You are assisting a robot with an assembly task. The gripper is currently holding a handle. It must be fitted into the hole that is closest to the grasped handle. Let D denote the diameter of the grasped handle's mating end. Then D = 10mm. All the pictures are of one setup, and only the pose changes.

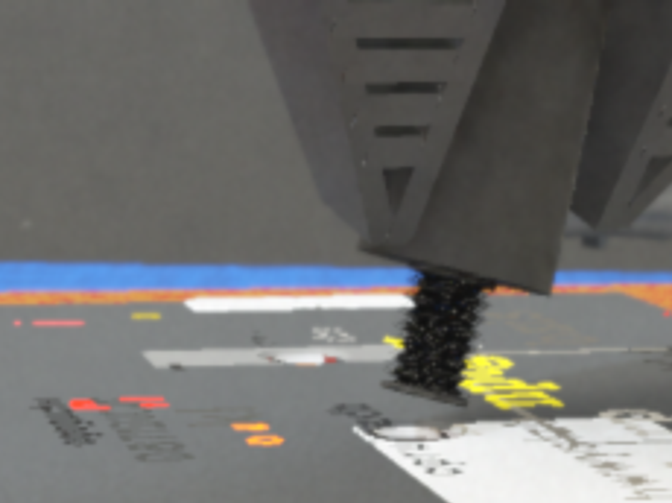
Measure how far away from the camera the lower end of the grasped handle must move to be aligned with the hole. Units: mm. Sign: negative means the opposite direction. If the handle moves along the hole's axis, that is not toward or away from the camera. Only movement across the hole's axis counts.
+1.3

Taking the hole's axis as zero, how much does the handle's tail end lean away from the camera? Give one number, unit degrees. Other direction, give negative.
+9

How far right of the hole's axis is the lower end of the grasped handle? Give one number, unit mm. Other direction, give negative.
+1.0

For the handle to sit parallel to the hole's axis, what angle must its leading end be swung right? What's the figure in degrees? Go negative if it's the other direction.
+12
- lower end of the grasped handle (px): (423, 397)
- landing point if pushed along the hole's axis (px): (422, 432)

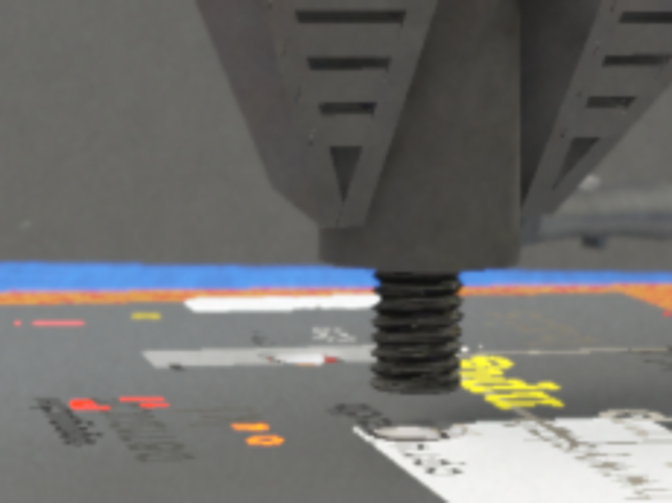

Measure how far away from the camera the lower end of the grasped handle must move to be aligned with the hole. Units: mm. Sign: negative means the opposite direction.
0.0

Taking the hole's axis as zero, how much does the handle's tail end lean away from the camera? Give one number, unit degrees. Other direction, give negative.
0

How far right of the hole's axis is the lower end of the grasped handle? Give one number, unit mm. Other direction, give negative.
+0.2

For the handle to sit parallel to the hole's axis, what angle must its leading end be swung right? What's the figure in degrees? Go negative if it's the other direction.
0
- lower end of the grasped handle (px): (415, 387)
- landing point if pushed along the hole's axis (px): (414, 430)

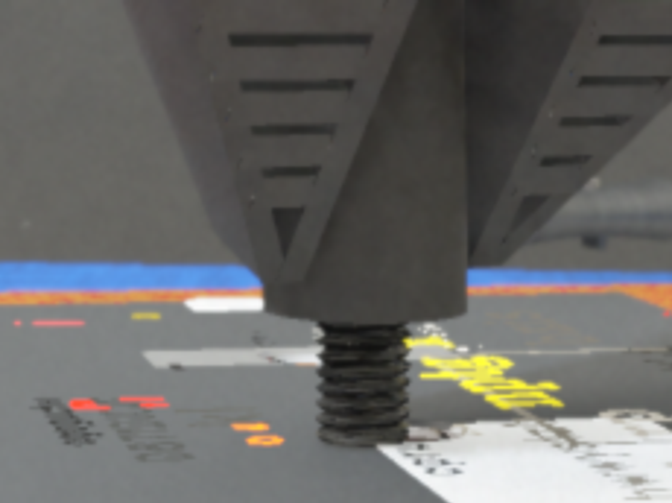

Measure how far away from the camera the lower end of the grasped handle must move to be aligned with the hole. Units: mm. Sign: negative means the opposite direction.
+6.7

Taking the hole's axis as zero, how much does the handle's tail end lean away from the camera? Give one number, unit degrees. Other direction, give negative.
0

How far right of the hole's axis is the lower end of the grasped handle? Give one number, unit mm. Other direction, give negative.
-5.3

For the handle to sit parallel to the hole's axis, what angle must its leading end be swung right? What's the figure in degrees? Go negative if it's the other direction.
0
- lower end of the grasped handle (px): (362, 437)
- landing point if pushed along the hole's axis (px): (362, 442)

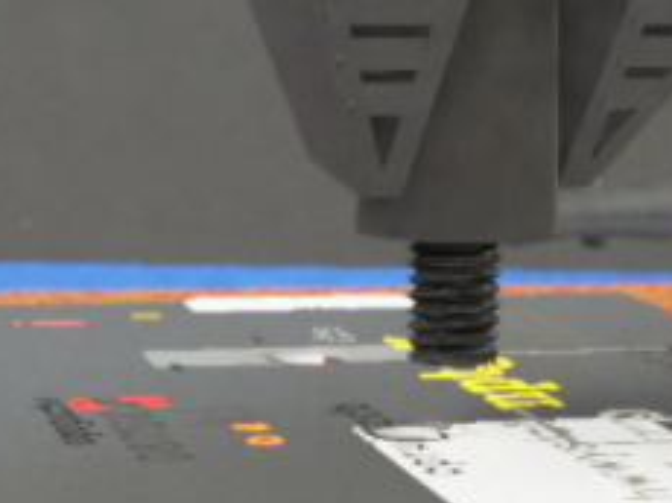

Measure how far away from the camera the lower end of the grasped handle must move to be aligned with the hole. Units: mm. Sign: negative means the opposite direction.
-0.3

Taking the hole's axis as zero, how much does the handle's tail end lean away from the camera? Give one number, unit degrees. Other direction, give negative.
0

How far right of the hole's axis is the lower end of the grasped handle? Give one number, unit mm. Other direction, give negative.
+4.0

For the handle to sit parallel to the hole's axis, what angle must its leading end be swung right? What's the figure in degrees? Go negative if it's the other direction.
0
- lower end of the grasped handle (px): (452, 359)
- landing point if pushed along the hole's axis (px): (450, 430)

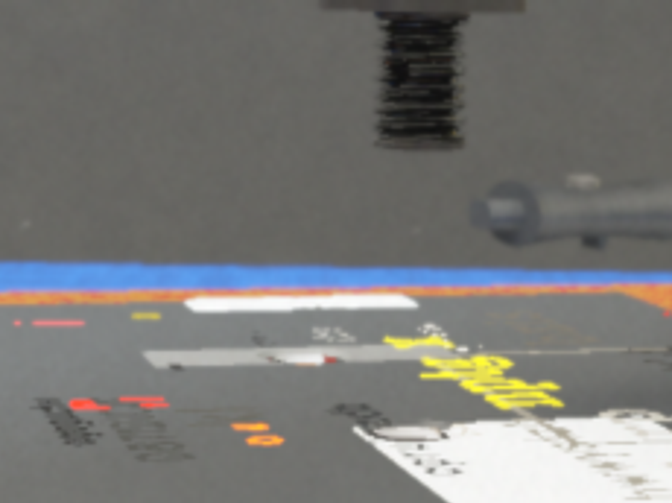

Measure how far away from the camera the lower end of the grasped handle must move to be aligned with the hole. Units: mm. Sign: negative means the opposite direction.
0.0

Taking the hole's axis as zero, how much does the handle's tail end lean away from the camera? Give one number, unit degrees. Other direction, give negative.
0

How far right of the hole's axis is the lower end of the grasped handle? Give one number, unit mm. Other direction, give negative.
0.0

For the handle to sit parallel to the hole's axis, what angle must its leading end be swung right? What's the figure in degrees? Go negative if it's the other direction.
0
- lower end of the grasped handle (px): (418, 147)
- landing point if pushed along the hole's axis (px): (413, 430)

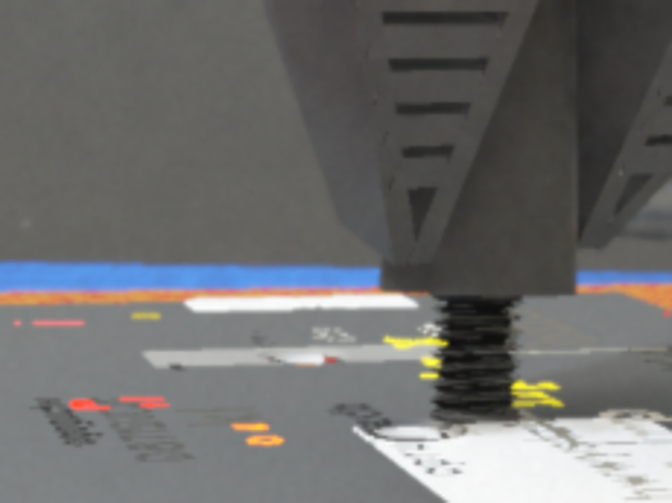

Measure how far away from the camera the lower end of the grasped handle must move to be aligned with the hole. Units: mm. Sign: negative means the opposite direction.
-1.6

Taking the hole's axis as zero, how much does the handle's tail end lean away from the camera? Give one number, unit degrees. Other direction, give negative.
+6

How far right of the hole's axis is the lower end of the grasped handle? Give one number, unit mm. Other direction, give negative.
+6.5

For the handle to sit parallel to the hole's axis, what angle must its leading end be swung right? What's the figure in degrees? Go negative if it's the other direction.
0
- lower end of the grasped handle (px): (474, 418)
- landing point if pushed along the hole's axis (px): (474, 428)

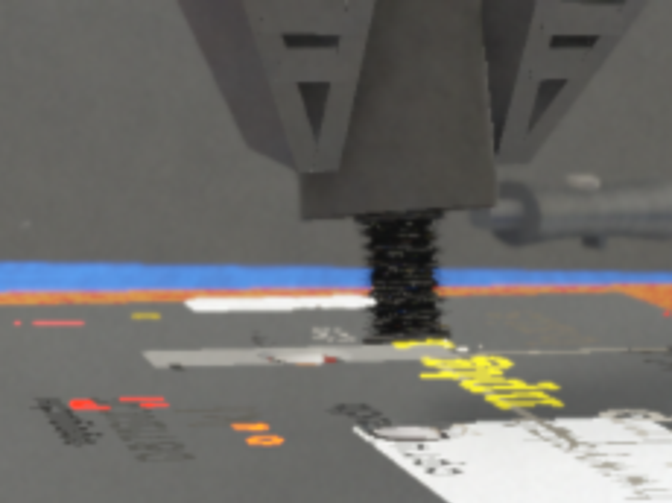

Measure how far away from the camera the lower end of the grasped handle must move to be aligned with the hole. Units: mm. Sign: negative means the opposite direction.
-1.3

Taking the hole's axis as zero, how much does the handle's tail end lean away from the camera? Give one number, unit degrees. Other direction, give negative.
+7

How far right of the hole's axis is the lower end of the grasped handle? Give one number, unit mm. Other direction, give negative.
-0.8

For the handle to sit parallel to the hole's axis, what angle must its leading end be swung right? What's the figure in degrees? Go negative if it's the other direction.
-5
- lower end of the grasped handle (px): (407, 341)
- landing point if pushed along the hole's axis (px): (405, 427)
